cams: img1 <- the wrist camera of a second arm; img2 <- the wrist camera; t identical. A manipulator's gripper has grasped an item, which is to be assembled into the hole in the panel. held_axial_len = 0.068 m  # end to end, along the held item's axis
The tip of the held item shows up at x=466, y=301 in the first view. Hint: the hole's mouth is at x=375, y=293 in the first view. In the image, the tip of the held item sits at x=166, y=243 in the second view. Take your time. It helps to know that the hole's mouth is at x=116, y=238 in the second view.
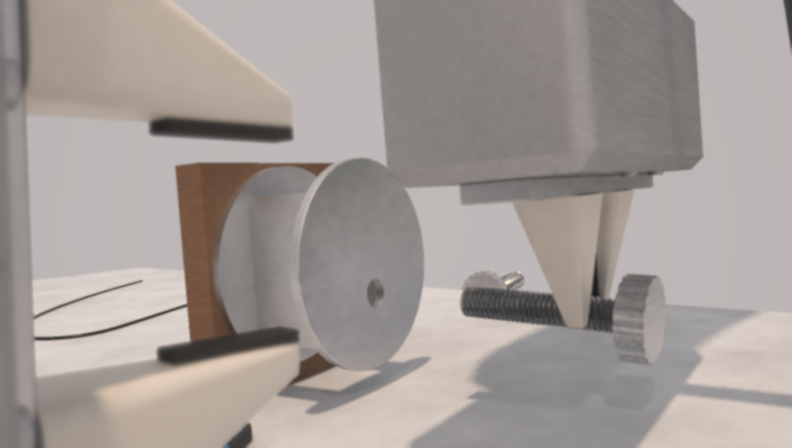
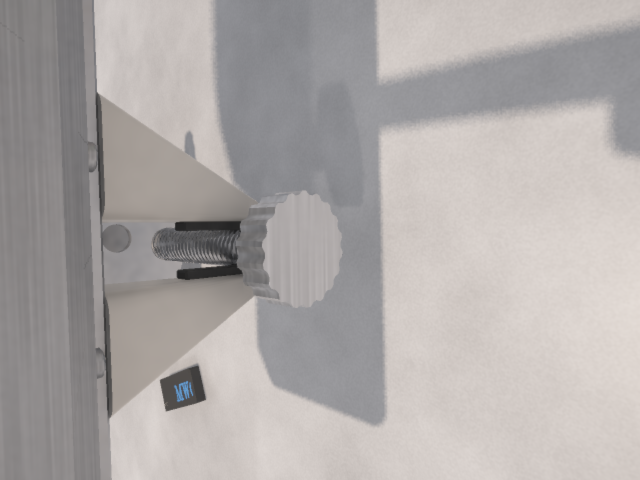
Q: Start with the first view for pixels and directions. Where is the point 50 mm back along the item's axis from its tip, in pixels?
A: x=598, y=314

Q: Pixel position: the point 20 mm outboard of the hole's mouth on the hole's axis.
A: x=416, y=294

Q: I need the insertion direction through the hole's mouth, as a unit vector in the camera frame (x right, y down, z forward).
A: [-0.83, 0.04, 0.55]

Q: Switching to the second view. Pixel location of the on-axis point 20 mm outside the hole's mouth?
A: x=134, y=238

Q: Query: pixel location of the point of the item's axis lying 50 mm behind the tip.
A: x=257, y=247

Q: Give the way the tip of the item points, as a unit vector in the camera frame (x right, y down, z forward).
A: [-0.76, -0.01, 0.66]

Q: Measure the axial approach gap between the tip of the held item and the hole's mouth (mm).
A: 44 mm

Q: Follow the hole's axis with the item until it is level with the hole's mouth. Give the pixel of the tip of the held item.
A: x=121, y=243

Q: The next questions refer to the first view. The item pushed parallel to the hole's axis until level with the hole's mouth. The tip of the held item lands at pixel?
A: x=372, y=298

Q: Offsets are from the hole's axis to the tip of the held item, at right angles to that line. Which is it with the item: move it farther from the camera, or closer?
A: Move it farther from the camera, 2 mm.

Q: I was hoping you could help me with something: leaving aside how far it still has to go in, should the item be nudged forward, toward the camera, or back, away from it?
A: back

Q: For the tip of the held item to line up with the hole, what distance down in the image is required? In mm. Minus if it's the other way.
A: -2

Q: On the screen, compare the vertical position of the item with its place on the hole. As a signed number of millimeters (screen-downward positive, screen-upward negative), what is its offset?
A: +2 mm

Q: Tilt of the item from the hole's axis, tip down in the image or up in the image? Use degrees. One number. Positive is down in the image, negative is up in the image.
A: -4

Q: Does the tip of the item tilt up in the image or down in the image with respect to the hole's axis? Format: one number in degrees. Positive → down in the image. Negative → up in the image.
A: -4
